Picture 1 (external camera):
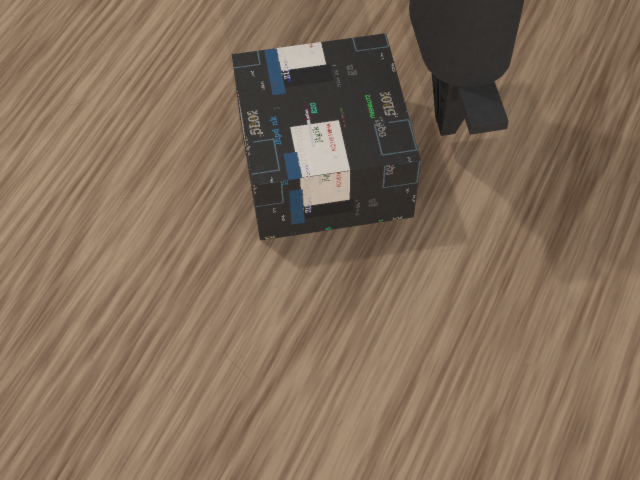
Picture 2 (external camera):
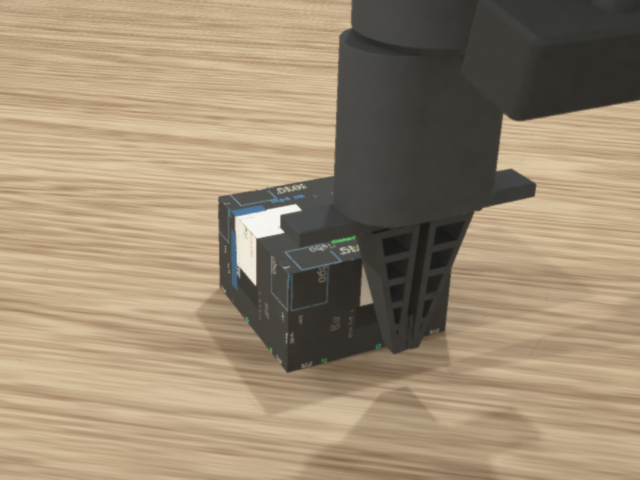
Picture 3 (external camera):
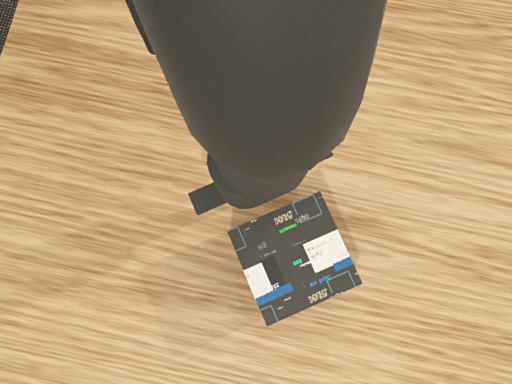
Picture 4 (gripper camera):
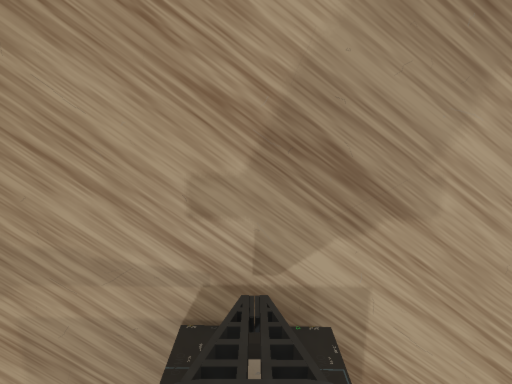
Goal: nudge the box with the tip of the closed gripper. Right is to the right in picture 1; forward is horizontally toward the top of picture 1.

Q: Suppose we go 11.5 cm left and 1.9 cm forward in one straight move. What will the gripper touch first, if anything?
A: The box
